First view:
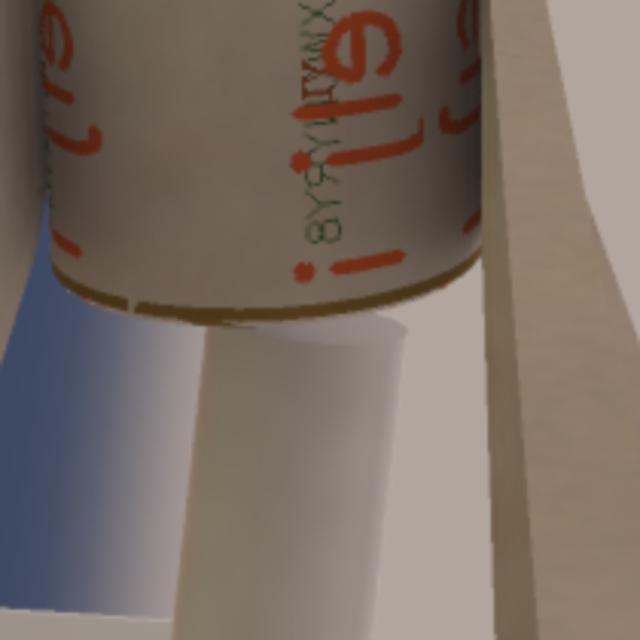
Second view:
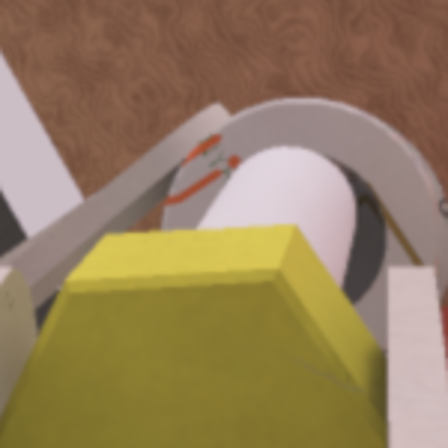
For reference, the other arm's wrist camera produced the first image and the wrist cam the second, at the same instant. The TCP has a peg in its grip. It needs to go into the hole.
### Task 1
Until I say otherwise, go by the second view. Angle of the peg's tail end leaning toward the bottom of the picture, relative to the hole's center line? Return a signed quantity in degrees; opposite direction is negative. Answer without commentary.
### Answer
11.4
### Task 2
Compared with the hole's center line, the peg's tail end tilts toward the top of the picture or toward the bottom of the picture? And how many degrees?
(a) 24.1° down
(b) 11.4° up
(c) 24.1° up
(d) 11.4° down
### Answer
d
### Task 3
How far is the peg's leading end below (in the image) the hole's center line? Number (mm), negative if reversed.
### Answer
-1.7
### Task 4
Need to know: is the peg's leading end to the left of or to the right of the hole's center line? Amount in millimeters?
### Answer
0.9 mm left
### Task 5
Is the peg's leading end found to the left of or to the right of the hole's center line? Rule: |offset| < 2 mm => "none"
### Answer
none
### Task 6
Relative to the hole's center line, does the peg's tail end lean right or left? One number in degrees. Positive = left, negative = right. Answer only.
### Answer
1.3
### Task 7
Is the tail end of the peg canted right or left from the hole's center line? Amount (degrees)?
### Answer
1.3° left
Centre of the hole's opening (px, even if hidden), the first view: (269, 255)
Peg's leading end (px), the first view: (308, 320)
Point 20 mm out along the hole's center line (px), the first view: (282, 605)
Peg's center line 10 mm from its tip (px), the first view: (287, 504)
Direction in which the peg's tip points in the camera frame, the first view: [0.11, -0.99, -0.01]
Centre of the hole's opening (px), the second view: (301, 237)
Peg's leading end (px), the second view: (287, 214)
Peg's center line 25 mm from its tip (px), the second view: (263, 272)
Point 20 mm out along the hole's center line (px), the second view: (290, 229)
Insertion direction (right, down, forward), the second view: [-0.01, 0.03, 1.00]
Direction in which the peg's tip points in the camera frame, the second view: [0.02, -0.17, 0.99]
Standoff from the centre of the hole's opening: 3.9 mm
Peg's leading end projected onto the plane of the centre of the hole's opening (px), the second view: (290, 216)
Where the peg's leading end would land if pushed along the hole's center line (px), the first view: (305, 251)
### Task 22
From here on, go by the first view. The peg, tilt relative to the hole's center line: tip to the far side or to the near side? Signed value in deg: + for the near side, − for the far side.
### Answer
-7.9
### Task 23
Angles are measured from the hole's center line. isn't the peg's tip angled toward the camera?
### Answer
no
